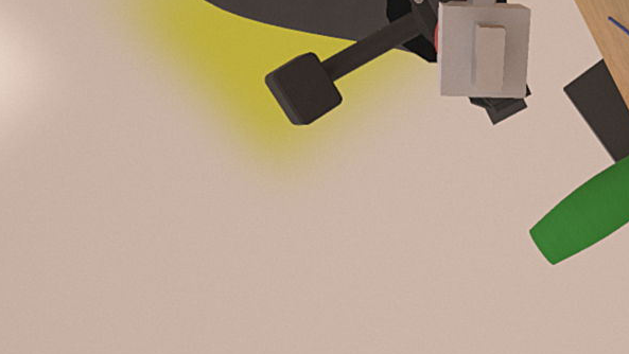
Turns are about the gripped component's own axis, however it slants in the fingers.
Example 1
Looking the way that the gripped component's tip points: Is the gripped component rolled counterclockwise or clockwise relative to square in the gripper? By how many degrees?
30° counterclockwise

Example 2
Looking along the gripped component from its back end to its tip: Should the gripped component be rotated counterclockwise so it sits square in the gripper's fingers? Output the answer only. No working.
No

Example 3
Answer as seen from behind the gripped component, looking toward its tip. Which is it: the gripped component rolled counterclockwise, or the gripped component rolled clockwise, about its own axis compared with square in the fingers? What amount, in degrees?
30° counterclockwise

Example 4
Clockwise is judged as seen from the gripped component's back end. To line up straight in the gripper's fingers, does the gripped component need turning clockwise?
Yes
